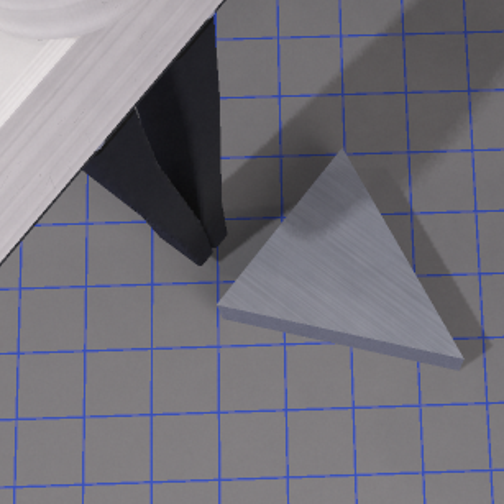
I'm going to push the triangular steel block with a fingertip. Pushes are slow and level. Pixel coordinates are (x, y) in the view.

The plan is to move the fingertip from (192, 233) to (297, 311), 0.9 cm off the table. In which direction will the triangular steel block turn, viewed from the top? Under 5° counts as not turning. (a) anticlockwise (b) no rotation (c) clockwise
a
